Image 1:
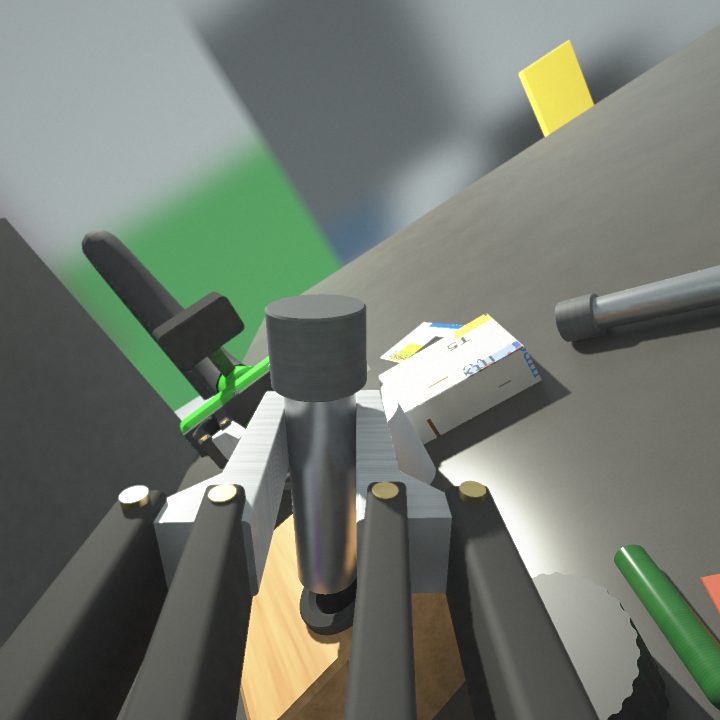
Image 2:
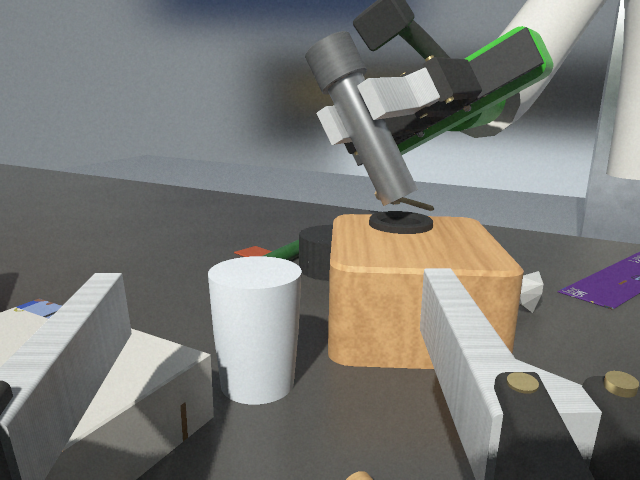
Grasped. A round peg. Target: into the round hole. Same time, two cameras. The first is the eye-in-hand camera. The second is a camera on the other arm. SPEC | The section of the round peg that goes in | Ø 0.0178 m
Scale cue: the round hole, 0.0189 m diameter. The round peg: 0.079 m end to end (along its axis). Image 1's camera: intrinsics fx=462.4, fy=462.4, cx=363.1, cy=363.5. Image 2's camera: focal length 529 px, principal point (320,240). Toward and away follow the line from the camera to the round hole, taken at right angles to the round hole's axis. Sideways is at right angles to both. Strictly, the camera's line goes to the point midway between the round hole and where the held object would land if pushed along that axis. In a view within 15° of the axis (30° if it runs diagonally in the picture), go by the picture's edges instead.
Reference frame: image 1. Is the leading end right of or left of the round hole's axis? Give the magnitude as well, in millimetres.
0.0 mm

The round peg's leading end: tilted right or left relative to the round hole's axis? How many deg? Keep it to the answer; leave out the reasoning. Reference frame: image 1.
Left, 26 degrees

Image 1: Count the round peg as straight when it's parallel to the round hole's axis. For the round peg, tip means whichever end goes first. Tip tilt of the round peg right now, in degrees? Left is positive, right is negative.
+26°

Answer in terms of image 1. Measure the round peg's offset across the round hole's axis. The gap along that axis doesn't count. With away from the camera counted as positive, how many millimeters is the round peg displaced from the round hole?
-4.2 mm

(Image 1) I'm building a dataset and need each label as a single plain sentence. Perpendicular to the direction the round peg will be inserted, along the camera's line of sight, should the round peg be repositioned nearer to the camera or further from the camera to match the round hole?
It should be repositioned further from the camera.

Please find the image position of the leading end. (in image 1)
(328,569)

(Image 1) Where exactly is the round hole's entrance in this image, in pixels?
(338,581)

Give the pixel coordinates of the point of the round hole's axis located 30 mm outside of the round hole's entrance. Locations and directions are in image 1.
(281,514)

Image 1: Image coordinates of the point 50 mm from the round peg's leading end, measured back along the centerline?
(321,417)

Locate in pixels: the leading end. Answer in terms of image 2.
(400,197)

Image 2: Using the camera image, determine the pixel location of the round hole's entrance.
(401,218)

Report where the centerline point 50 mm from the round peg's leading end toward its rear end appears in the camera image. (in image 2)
(354,101)

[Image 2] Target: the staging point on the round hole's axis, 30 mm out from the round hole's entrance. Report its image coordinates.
(405,153)

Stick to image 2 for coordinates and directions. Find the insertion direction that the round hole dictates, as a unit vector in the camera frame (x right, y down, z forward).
[-0.02, 0.96, 0.29]

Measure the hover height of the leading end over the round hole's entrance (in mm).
8.8 mm

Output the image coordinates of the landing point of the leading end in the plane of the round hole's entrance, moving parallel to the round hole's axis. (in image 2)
(399,216)

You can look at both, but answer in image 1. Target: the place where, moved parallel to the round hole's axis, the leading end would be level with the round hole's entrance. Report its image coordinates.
(344,588)

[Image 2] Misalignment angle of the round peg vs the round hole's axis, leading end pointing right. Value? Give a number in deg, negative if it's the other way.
29
